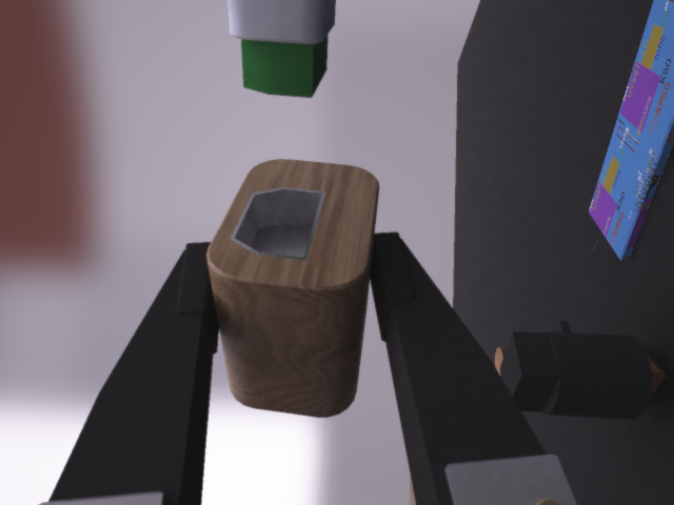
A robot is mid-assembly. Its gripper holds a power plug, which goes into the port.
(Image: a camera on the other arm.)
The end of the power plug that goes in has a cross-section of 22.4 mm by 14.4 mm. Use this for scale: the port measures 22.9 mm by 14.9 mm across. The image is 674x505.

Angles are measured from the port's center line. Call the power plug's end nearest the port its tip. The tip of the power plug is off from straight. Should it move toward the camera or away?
away
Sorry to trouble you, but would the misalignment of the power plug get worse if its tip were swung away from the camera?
No
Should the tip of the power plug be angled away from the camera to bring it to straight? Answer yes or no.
yes
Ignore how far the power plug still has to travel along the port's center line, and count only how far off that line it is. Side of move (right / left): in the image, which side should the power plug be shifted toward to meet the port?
Left
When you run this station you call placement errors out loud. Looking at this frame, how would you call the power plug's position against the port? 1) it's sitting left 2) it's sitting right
2
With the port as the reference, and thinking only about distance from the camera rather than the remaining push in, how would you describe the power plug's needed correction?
Closer to the camera
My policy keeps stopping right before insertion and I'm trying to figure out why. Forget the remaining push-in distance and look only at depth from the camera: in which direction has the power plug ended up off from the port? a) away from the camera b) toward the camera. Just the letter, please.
a
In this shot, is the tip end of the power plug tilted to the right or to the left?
It's tilted to the left.
